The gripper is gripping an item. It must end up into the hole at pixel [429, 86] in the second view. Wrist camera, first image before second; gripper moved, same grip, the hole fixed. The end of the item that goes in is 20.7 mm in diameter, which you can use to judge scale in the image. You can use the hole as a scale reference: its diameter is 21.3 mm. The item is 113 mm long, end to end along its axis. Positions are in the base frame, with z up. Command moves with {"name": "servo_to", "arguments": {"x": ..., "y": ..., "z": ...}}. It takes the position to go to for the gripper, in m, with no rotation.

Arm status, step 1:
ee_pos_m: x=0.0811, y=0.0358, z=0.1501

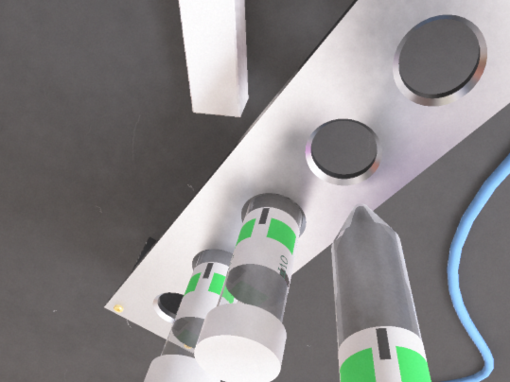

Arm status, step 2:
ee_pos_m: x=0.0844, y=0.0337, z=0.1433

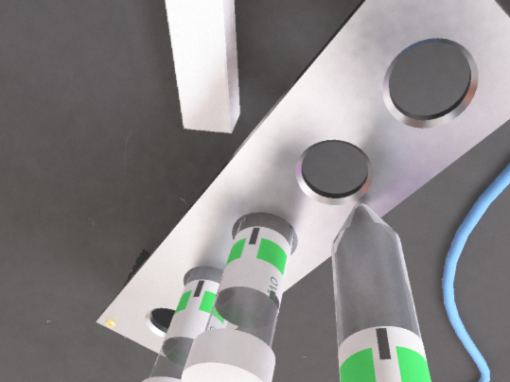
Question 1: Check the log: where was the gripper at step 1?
x=0.0811, y=0.0358, z=0.1501

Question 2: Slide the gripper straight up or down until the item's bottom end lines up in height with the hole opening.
{"name": "servo_to", "arguments": {"x": 0.0844, "y": 0.0337, "z": 0.1401}}
